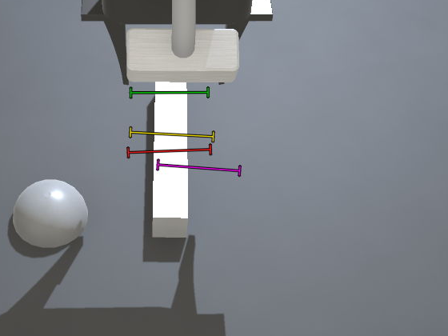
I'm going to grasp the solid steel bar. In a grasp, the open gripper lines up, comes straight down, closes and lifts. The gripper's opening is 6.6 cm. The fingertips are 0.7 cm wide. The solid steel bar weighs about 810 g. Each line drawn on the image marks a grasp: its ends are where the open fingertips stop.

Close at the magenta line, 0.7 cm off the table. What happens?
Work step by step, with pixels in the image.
Open fingertips: (157, 164) and (239, 170)
Way in: a finger hits the solid steel bar at (156, 153).
Answer: A finger hits the solid steel bar on the way in.
